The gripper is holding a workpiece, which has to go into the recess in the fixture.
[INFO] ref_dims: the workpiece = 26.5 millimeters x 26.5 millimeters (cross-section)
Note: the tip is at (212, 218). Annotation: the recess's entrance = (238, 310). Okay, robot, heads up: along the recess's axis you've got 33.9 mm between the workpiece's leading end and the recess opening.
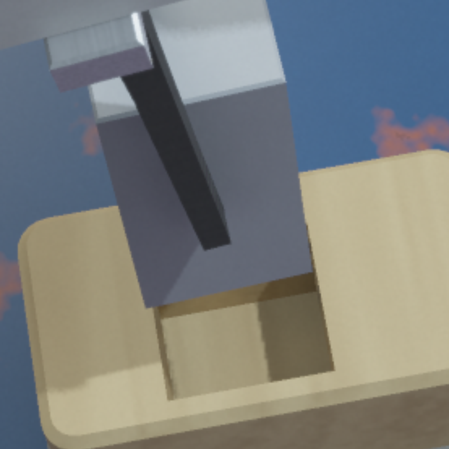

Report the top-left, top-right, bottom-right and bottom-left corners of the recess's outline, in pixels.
(143, 252), (307, 223), (335, 370), (167, 401)
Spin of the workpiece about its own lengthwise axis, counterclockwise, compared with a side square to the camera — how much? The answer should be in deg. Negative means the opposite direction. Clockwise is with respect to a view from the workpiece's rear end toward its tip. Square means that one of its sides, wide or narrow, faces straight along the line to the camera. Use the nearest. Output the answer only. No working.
1
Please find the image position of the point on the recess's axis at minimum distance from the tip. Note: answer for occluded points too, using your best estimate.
(219, 217)
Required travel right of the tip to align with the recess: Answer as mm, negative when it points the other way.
1.1
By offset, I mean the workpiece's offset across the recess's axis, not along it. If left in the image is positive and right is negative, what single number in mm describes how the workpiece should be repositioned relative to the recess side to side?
-1.1 mm
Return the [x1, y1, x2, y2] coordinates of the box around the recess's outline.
[143, 223, 335, 401]
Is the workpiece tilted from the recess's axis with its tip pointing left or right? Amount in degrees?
0°
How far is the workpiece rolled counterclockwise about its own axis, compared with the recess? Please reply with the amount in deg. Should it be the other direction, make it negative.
3
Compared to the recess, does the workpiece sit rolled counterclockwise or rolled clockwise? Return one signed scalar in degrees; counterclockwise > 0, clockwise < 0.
3
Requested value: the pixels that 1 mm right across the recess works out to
5.9
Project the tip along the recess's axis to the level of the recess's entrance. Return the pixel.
(231, 312)
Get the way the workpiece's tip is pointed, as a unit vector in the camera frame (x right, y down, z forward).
[0.05, 0.43, 0.90]
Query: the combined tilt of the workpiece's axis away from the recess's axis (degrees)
0°
